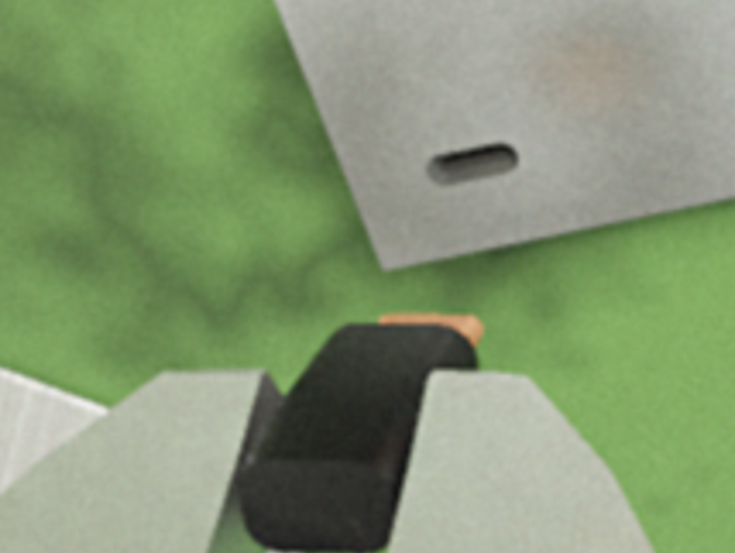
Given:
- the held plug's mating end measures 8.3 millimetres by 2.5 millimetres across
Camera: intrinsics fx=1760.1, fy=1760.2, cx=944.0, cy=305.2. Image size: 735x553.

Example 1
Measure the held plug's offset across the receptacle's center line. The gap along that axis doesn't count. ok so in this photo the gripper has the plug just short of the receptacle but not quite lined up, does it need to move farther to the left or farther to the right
farther to the left

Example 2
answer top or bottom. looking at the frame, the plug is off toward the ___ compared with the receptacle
bottom

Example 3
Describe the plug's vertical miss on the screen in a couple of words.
Too far down

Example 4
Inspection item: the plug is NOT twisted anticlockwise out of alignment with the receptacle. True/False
True
